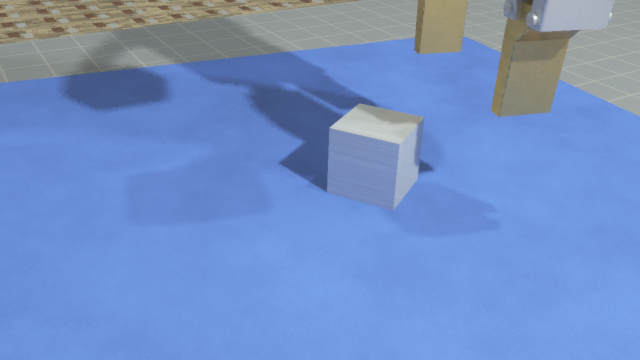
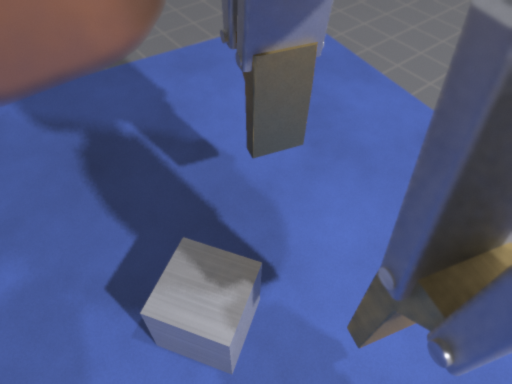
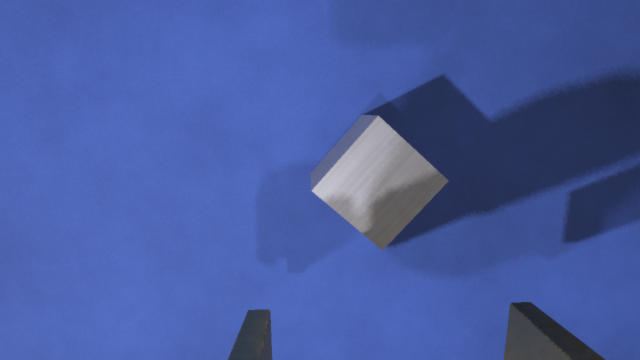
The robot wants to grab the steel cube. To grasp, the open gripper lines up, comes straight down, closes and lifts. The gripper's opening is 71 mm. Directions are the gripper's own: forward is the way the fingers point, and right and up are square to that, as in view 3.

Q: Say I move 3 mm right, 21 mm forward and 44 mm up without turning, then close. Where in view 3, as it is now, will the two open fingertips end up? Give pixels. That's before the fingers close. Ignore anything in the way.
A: (283, 183) and (492, 180)

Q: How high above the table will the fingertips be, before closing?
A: 28 mm

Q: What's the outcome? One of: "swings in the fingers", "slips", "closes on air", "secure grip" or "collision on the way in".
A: secure grip

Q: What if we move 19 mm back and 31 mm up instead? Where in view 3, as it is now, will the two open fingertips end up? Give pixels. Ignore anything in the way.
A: (258, 276) and (568, 268)

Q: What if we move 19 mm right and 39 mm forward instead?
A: (327, 279) and (496, 274)
